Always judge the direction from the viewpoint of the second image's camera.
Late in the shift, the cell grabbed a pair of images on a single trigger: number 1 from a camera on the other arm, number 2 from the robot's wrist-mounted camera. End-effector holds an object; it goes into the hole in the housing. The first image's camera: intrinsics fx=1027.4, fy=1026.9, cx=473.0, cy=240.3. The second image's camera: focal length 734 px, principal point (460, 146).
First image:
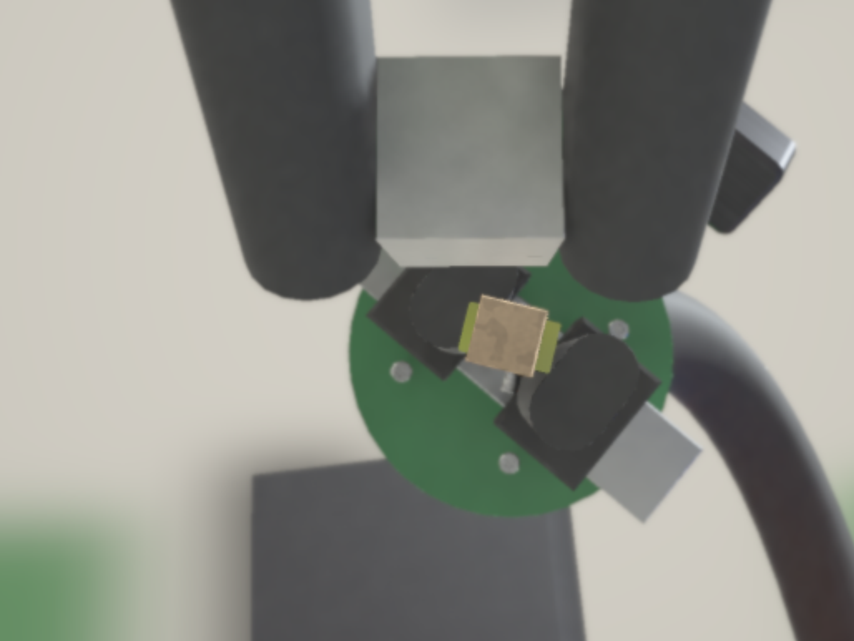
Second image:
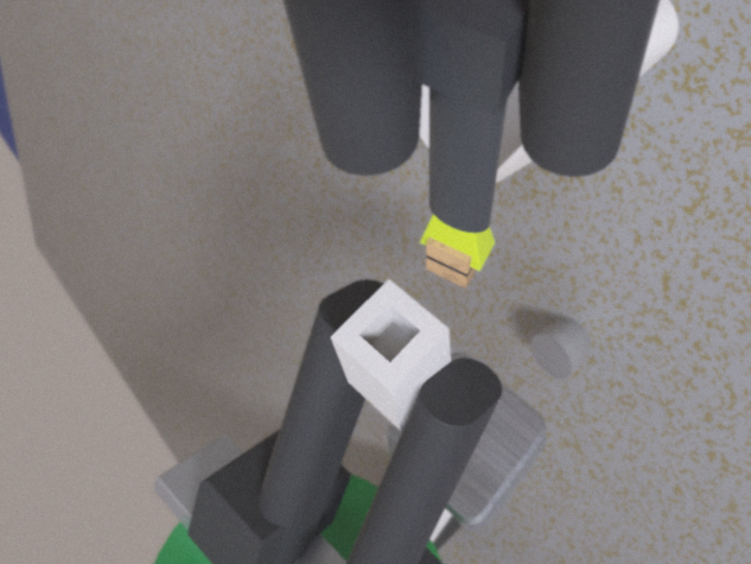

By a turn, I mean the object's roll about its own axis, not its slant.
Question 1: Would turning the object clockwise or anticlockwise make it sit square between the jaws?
Anticlockwise
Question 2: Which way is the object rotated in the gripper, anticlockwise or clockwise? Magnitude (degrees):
26.0° clockwise
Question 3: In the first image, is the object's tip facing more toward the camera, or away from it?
Toward
